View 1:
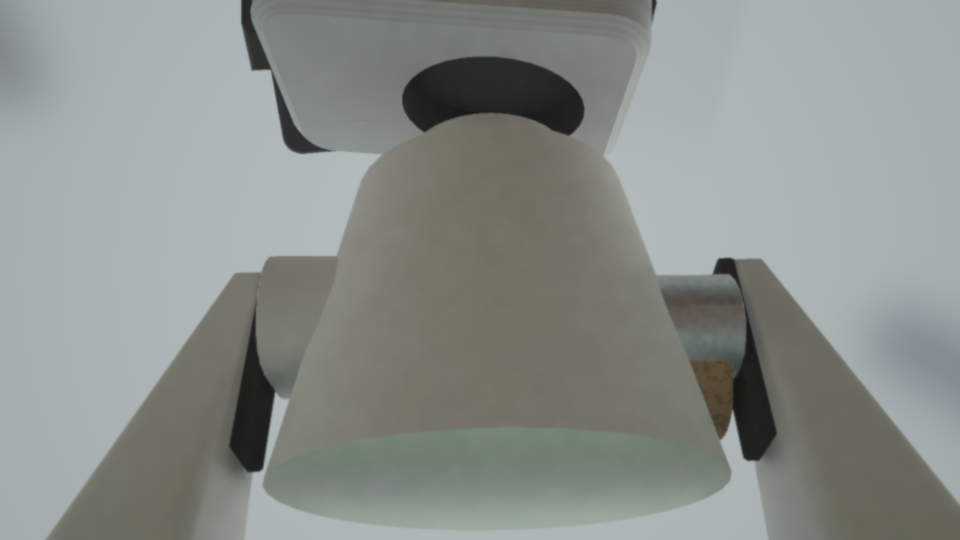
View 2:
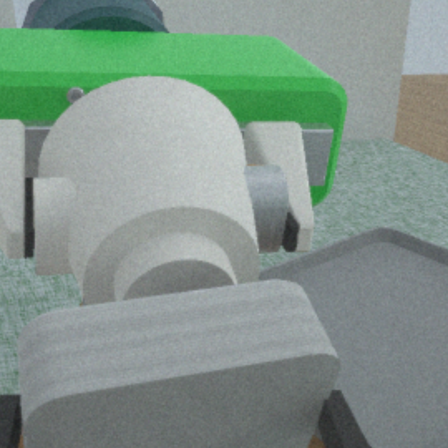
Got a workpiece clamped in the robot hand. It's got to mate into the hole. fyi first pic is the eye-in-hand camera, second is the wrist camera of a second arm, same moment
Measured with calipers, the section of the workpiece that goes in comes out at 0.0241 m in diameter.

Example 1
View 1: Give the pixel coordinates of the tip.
(488, 163)
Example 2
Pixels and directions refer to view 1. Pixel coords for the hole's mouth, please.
(492, 110)
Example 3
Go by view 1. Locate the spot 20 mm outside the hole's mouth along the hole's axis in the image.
(482, 238)
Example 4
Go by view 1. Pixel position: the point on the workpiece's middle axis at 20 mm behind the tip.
(491, 288)
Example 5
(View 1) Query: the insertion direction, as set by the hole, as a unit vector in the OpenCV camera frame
[0.07, -0.94, 0.33]
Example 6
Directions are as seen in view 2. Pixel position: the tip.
(179, 305)
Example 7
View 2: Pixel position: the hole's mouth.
(189, 345)
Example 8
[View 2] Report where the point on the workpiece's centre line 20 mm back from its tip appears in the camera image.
(161, 237)
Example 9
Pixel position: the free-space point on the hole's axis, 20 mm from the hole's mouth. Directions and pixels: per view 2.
(162, 262)
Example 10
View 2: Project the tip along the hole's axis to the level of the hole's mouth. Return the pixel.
(190, 338)
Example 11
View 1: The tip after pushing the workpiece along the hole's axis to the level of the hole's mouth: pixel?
(492, 117)
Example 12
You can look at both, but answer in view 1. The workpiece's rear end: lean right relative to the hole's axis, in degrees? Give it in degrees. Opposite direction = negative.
+4.9
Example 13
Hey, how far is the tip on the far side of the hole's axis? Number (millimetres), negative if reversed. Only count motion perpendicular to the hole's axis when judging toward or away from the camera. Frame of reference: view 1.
+2
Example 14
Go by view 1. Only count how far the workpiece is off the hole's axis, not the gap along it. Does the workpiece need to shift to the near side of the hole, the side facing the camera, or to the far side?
near
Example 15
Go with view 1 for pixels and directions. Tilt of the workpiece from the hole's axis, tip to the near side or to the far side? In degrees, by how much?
8.1° to the far side
